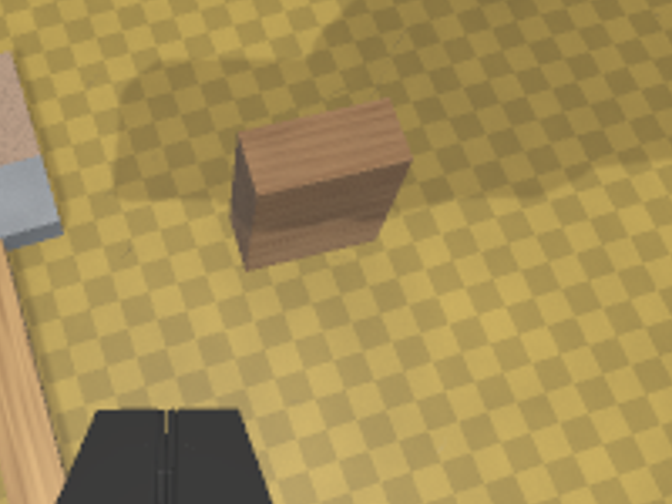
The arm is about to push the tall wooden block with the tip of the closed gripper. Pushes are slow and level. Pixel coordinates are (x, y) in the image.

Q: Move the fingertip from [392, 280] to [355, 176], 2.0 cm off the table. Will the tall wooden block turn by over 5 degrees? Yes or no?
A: Yes

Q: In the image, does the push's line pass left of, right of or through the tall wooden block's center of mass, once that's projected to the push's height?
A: Right of it

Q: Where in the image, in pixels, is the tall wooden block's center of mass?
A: [312, 190]
